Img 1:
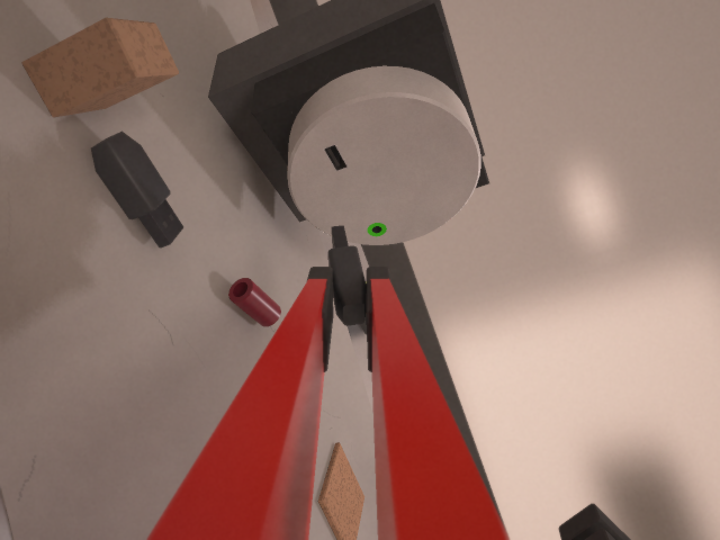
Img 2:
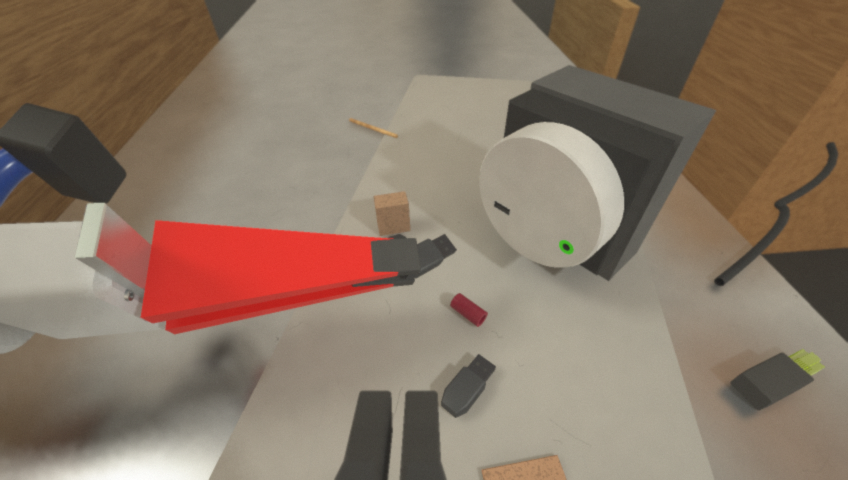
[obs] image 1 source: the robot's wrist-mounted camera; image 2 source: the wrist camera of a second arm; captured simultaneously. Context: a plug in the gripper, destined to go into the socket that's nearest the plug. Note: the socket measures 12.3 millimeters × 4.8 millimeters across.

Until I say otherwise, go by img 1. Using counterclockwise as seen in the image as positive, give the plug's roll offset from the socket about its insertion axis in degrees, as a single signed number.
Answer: -23
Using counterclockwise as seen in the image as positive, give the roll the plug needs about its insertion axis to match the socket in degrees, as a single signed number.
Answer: 23
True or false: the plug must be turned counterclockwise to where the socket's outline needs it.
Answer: True
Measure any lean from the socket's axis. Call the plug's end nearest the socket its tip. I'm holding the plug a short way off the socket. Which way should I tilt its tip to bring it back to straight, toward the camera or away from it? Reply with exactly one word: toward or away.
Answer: toward
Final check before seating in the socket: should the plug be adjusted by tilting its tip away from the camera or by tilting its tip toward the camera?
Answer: It should be adjusted by tilting its tip 4° toward the camera.
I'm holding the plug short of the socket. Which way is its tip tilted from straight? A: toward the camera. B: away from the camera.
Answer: B
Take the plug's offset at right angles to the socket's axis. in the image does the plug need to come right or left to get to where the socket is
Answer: right
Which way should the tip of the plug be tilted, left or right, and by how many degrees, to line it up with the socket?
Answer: Right, 6 degrees
